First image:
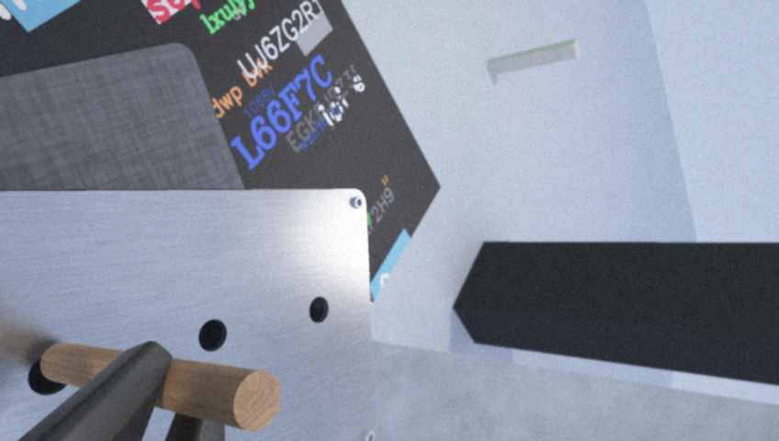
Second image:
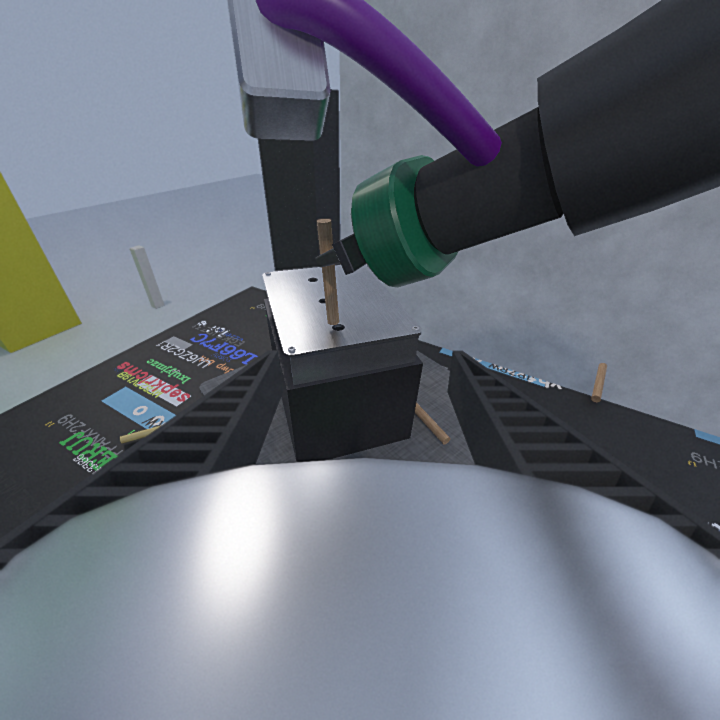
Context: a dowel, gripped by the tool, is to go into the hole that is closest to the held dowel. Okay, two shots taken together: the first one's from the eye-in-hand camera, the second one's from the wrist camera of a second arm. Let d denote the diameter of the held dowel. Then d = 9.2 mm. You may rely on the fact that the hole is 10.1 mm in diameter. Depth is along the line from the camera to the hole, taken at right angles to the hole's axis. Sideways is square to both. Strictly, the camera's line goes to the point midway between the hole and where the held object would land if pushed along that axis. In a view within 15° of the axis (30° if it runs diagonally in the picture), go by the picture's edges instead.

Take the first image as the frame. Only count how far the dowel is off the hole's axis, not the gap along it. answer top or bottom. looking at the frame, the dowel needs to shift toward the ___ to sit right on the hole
bottom
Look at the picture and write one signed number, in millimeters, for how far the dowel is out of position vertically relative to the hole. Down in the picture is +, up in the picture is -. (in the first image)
-3.5 mm
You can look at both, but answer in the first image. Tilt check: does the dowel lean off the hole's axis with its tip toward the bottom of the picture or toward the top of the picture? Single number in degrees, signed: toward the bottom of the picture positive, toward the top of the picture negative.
3.4
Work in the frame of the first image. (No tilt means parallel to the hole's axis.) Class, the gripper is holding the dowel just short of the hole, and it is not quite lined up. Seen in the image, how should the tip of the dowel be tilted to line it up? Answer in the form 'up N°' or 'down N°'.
up 3.4°
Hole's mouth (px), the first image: (51, 374)
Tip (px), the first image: (61, 361)
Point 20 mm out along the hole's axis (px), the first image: (84, 388)
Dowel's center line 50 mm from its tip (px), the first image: (171, 383)
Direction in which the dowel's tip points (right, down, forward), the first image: [-0.78, 0.08, 0.62]
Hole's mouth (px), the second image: (338, 327)
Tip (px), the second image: (333, 322)
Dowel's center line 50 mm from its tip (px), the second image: (327, 259)
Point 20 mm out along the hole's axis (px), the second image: (338, 304)
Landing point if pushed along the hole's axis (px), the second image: (333, 327)
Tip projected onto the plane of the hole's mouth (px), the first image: (53, 358)
